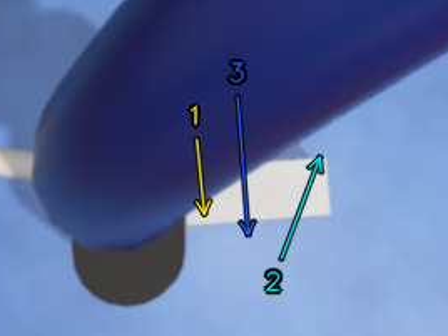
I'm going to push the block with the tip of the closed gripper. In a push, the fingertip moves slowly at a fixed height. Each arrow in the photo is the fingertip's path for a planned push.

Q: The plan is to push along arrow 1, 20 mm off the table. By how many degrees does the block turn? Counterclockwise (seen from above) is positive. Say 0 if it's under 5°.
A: 45
